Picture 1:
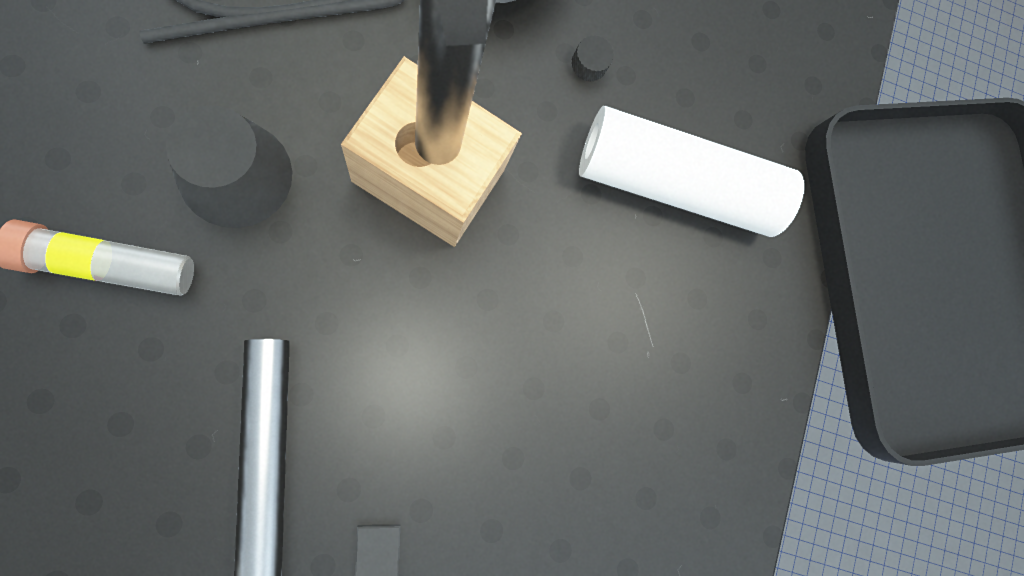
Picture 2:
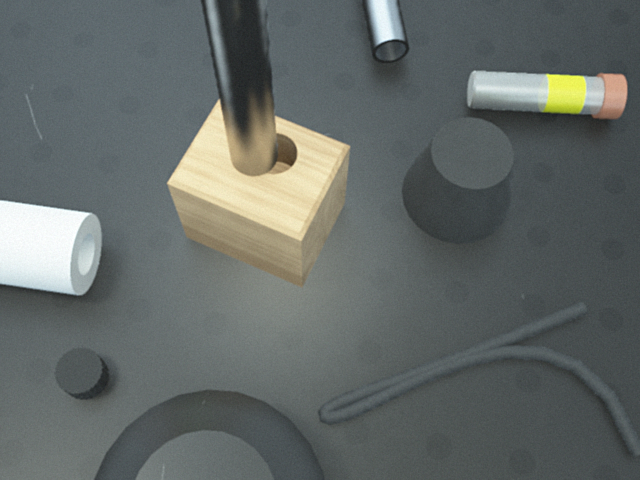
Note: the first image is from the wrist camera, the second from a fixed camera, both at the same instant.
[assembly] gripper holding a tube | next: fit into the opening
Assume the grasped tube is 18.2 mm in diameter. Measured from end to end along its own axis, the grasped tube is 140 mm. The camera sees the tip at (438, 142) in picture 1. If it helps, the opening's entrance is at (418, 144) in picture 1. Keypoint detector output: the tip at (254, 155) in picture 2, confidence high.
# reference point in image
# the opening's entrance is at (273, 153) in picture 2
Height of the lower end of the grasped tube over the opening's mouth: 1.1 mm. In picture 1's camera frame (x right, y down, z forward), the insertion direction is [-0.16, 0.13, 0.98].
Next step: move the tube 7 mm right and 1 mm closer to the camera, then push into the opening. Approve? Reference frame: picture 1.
Not yet. That move goes the wrong way. Shift the tube 7 mm left and 1 mm closer to the camera. Then push it straight in.

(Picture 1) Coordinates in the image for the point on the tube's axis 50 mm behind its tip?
(445, 87)

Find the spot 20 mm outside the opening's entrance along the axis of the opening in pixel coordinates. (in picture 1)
(419, 125)

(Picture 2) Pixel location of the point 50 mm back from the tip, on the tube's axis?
(243, 76)

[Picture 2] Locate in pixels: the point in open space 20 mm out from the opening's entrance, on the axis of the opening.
(271, 125)

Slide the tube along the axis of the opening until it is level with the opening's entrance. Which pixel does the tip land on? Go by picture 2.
(254, 156)

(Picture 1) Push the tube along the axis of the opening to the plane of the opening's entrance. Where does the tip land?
(438, 143)
